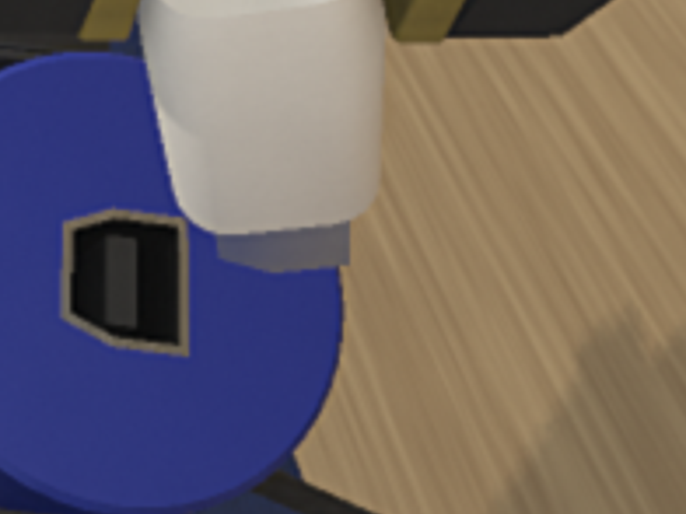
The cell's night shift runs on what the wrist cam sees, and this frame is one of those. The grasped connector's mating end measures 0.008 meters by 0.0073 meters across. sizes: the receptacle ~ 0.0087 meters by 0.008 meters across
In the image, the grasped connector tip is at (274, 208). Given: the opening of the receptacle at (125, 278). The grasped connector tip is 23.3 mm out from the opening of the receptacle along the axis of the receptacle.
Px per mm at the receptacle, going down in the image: 14.0
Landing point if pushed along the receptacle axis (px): (149, 290)

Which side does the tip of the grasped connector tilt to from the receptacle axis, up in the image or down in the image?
Down

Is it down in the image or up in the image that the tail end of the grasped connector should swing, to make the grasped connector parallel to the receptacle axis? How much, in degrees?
6° down

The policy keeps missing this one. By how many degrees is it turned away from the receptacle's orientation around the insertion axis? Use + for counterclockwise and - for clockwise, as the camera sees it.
7°

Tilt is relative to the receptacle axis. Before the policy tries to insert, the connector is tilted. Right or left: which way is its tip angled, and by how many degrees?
Right, 22 degrees

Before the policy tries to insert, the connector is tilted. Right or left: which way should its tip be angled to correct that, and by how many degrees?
Left, 22 degrees

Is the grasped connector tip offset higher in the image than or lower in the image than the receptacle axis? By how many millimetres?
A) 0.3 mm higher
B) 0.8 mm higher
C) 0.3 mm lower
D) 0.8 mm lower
D

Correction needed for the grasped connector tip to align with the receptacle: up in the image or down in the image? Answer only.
Up
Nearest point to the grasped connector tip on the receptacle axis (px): (245, 194)
